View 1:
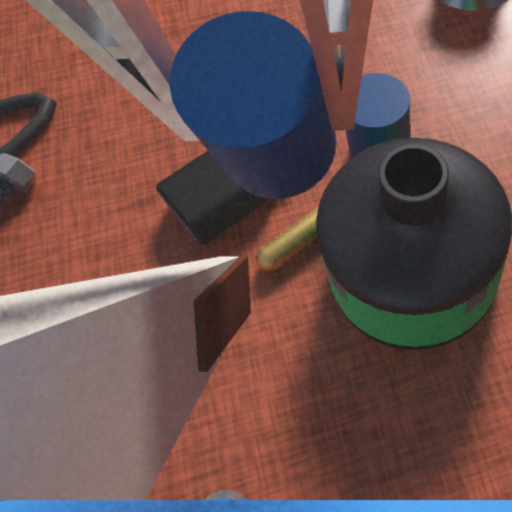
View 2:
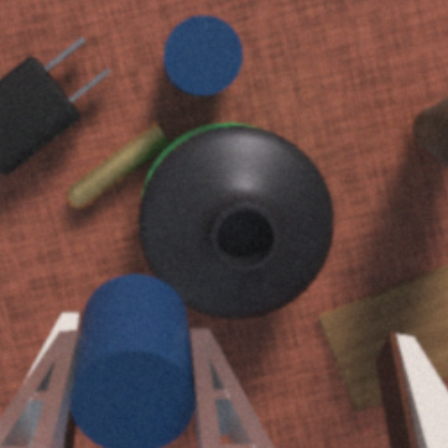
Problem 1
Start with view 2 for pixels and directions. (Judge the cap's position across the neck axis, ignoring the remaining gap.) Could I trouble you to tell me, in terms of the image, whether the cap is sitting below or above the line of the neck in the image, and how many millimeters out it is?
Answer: Below, 13.0 mm
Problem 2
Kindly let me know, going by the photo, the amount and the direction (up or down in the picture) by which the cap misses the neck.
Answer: Down, 13.0 mm
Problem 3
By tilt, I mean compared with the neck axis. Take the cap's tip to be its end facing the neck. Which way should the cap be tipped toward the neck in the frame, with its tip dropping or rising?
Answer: dropping
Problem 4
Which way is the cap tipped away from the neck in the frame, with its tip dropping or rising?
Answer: rising
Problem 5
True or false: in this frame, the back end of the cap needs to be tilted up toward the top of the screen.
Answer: True
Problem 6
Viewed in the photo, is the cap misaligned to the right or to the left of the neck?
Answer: Left
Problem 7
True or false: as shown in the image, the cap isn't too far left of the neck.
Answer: False
